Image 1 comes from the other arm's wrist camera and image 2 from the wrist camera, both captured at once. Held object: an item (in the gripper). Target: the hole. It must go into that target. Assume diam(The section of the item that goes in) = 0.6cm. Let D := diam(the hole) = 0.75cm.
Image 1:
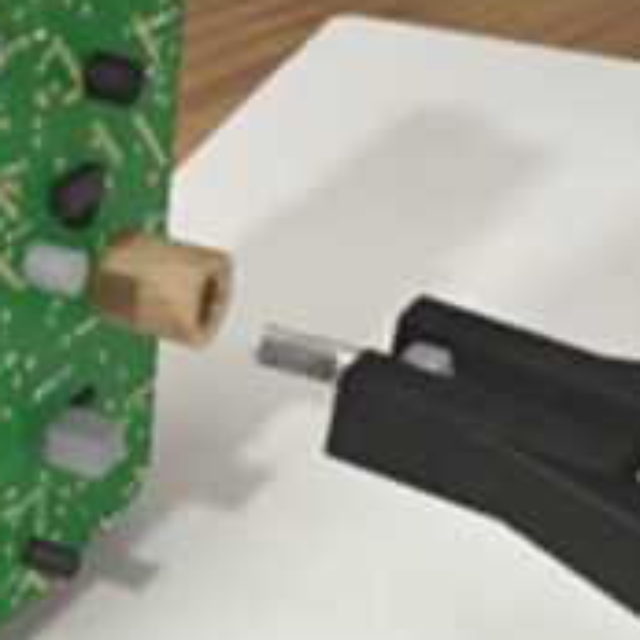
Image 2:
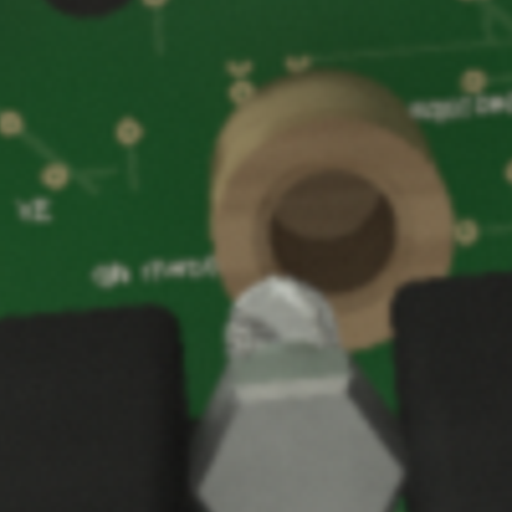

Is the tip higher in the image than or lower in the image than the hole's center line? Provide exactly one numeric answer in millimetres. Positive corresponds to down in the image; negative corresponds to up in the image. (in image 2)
+2.8
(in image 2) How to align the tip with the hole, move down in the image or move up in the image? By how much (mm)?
Up, 2.8 mm
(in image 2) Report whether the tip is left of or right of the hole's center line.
Left
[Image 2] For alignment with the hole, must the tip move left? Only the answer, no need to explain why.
No
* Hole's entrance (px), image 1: (212, 300)
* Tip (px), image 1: (262, 343)
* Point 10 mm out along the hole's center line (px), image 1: (279, 318)
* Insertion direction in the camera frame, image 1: [-0.89, -0.23, 0.39]
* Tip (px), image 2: (282, 329)
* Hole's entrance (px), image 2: (334, 236)
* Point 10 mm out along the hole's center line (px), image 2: (343, 282)
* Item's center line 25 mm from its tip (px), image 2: (300, 482)
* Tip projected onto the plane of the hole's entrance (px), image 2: (276, 284)
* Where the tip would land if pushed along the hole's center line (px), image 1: (199, 326)
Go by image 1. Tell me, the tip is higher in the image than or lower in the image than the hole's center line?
Lower
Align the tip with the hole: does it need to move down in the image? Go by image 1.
No
